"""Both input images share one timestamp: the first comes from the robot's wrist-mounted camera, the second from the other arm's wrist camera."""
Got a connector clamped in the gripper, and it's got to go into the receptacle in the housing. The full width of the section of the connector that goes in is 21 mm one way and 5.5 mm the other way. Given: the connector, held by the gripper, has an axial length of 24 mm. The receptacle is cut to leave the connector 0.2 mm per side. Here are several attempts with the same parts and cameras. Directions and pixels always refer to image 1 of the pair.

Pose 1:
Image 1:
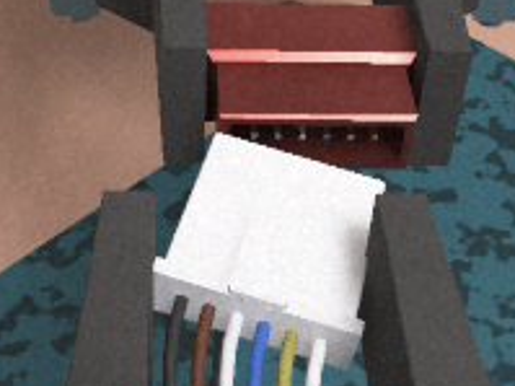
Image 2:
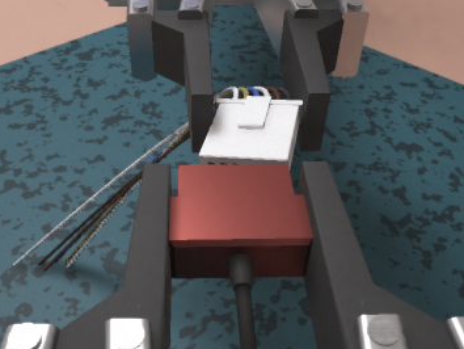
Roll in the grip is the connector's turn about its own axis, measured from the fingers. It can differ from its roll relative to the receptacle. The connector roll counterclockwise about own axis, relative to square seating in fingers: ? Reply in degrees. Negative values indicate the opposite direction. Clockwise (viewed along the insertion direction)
-8
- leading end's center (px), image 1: (295, 171)
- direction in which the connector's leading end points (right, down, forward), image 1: [0.26, -0.64, 0.72]

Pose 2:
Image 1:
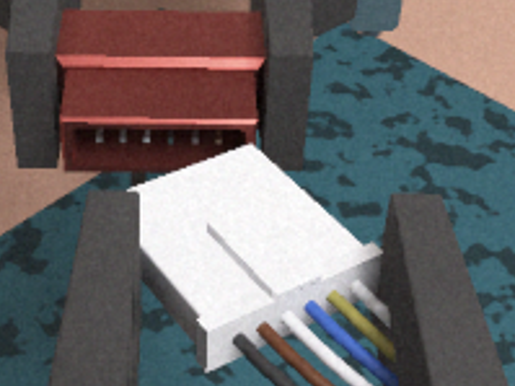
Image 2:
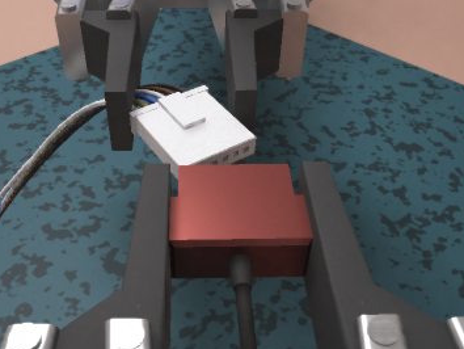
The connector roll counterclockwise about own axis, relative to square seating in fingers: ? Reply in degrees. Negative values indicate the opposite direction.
0
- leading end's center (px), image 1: (178, 187)
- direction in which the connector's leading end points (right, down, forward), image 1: [-0.52, -0.52, 0.67]

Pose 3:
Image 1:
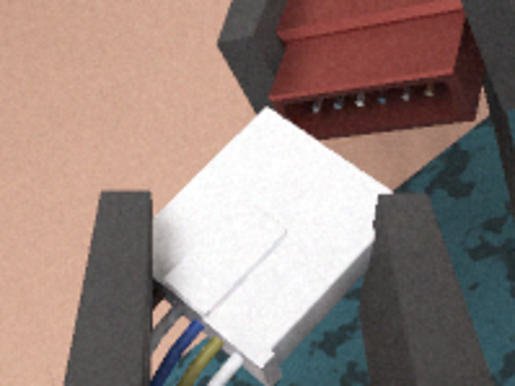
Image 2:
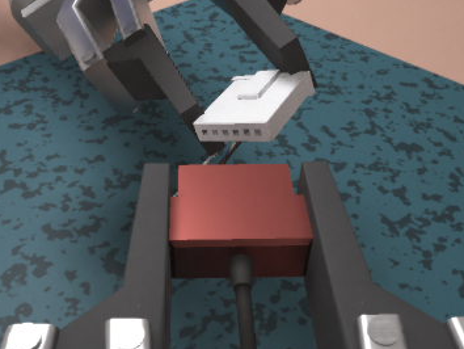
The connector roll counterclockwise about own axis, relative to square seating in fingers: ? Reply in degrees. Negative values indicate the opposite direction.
17
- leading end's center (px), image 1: (336, 163)
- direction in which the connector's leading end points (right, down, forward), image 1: [0.69, -0.68, 0.26]

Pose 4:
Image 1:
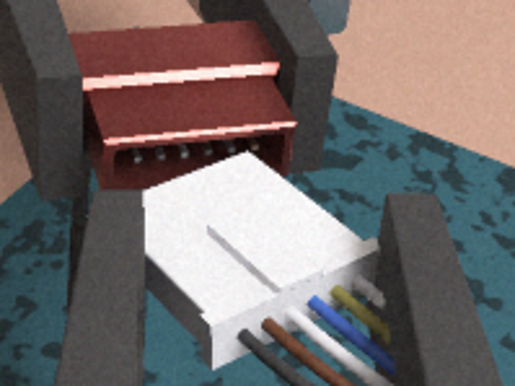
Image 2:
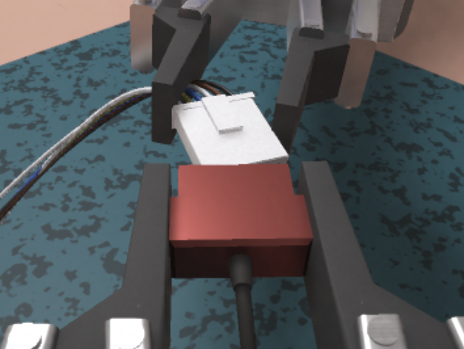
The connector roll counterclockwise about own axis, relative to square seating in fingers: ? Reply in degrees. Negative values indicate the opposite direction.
2
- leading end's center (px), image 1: (177, 195)
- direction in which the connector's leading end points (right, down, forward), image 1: [-0.55, -0.46, 0.70]

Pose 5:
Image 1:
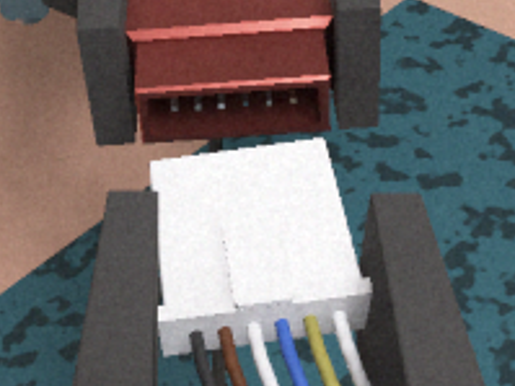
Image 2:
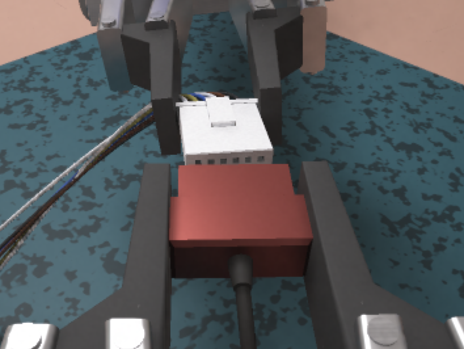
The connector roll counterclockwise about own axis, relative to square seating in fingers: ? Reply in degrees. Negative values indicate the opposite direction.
6
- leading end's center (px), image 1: (237, 164)
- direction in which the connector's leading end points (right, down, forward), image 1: [-0.10, -0.69, 0.71]

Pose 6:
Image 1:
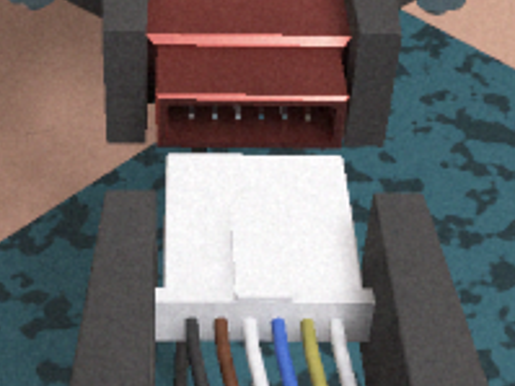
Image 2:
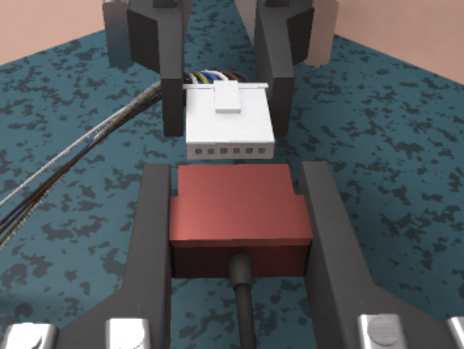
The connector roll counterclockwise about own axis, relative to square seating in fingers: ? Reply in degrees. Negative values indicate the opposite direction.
0
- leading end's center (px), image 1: (253, 170)
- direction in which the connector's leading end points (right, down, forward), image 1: [0.00, -0.65, 0.76]
